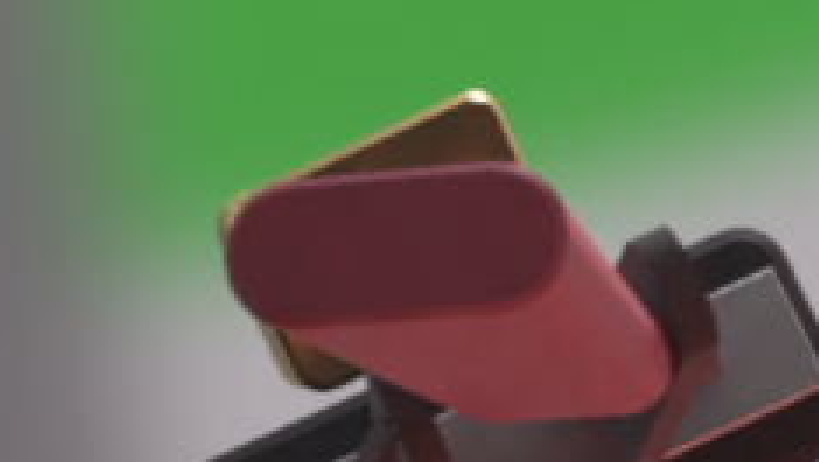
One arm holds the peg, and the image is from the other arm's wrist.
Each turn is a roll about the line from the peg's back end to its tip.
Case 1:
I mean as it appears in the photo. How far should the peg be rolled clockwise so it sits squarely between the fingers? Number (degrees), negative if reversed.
-22

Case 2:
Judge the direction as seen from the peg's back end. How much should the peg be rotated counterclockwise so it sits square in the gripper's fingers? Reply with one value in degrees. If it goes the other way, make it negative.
-22

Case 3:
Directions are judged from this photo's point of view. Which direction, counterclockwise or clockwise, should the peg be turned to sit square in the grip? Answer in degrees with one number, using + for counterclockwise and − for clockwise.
22

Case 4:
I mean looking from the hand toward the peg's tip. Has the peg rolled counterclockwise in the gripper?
Yes
